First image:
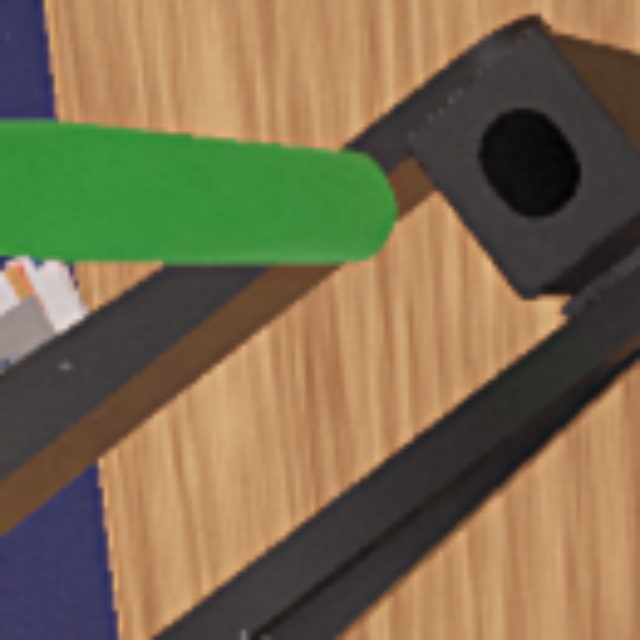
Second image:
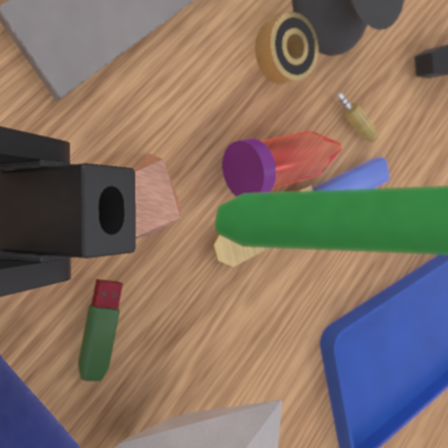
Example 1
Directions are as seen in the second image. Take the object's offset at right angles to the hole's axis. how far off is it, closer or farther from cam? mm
closer, 4.7 mm

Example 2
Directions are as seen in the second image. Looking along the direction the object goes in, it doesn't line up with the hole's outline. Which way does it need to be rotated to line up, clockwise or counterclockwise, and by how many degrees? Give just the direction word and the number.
counterclockwise 25

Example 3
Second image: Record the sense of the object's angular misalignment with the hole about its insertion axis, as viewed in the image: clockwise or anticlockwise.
clockwise

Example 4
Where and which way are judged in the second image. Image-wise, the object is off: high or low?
Low
